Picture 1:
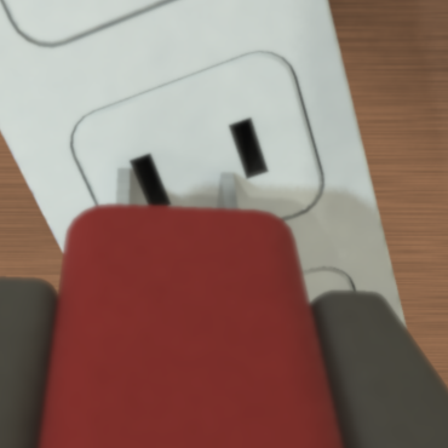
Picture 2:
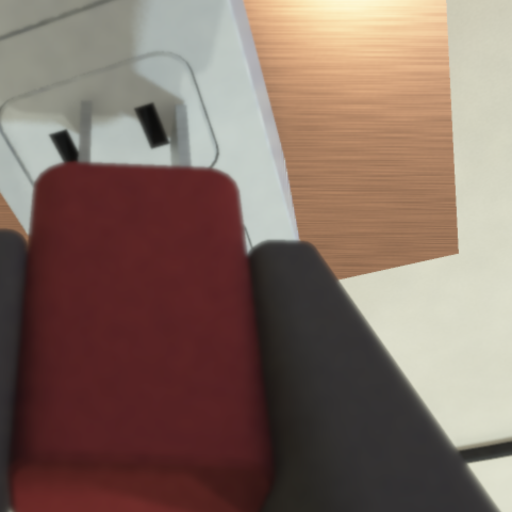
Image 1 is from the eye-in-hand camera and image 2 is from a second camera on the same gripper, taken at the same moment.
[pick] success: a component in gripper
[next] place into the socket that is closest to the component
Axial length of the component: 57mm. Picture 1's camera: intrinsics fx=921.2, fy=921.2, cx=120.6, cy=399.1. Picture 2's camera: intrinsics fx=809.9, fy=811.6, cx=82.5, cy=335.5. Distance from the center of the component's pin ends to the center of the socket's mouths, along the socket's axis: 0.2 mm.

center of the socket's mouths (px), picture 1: (199, 166)
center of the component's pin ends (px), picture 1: (173, 192)
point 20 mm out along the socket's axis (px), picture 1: (207, 254)
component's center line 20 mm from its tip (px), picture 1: (177, 282)
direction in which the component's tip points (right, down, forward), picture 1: [0.02, -0.66, 0.75]
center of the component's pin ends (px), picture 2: (131, 119)
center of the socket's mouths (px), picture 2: (109, 139)
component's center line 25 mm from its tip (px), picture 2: (133, 254)
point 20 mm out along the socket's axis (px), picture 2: (108, 243)
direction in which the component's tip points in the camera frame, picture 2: [0.03, -0.80, 0.60]
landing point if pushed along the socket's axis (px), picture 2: (131, 119)
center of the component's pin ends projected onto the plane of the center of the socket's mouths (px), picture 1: (173, 191)
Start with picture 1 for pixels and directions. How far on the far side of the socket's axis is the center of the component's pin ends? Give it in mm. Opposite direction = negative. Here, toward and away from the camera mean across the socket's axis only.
3
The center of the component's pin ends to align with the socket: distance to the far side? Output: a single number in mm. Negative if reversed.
-3
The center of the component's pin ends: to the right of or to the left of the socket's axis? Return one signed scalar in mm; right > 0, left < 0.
-3
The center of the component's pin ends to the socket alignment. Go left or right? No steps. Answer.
right
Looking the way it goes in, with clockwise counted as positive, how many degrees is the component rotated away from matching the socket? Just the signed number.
+23.7
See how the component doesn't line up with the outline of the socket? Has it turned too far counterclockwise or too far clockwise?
clockwise
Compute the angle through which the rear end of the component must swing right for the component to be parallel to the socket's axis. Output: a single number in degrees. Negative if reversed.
0.0
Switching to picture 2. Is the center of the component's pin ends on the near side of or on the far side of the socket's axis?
near side
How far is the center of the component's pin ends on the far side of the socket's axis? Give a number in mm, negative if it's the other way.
-3
